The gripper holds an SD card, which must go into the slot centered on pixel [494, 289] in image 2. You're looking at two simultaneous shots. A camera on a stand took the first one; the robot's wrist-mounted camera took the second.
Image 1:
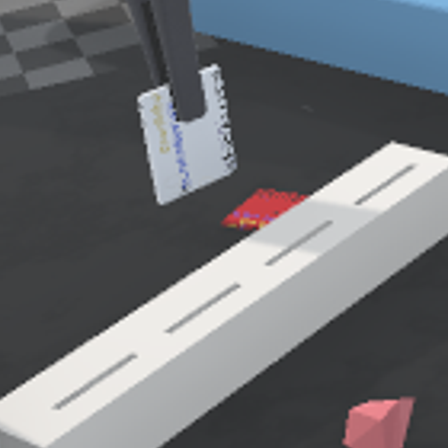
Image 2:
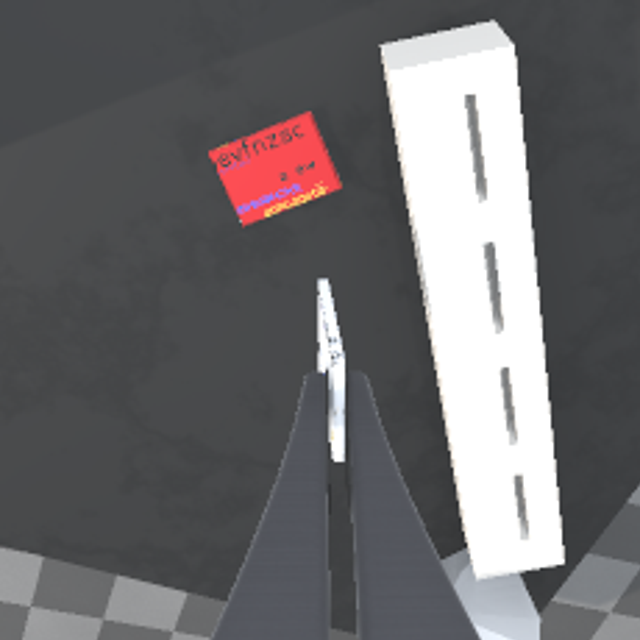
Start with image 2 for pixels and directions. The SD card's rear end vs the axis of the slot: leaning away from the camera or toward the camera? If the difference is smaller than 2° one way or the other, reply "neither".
neither
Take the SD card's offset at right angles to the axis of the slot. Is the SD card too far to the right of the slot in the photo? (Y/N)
N
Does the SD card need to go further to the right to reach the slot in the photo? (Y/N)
Y
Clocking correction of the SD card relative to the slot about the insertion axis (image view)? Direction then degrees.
CCW 11.3 deg
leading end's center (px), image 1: (197, 186)
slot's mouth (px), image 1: (299, 242)
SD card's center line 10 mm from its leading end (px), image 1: (192, 154)
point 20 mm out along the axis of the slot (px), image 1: (286, 174)
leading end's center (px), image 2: (323, 327)
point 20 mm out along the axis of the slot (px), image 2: (514, 337)
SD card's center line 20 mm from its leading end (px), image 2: (332, 378)
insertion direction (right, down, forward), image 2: [-0.06, -0.52, 0.85]
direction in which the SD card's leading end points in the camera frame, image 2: [-0.11, -0.50, 0.86]
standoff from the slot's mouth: 6 mm
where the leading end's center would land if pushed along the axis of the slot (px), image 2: (321, 312)
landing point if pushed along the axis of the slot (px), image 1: (202, 206)
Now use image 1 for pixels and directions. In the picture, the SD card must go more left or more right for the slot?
More right
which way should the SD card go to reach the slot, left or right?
right
